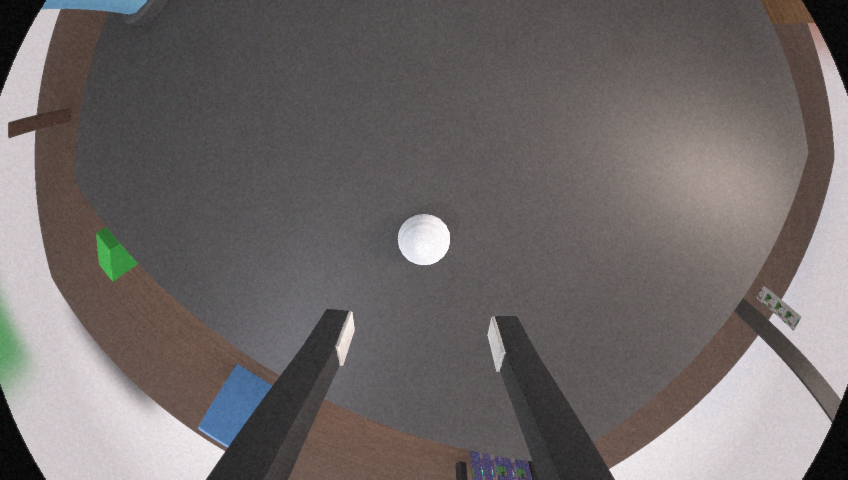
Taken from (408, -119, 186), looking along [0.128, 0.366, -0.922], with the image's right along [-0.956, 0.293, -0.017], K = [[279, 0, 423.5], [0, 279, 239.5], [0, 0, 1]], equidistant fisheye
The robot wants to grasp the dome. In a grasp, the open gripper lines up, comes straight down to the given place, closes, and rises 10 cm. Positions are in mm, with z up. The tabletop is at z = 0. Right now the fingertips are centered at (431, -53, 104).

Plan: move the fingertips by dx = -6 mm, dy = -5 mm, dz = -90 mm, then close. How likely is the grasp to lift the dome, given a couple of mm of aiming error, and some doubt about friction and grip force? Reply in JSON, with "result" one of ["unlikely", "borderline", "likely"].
{"result": "unlikely"}

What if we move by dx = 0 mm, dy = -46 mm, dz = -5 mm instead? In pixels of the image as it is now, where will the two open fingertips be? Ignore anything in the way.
(307, 209) and (461, 213)

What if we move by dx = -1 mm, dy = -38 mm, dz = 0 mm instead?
(312, 234) and (470, 240)

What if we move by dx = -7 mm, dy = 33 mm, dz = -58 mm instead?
(407, 299) and (492, 301)

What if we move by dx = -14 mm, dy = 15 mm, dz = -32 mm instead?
(405, 296) and (509, 298)

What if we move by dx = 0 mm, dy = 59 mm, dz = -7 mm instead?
(404, 393) and (503, 393)

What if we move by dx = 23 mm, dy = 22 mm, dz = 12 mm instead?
(323, 383) and (447, 393)

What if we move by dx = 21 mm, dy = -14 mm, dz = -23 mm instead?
(313, 274) and (427, 281)

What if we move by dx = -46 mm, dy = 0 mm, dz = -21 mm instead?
(463, 266) and (573, 267)
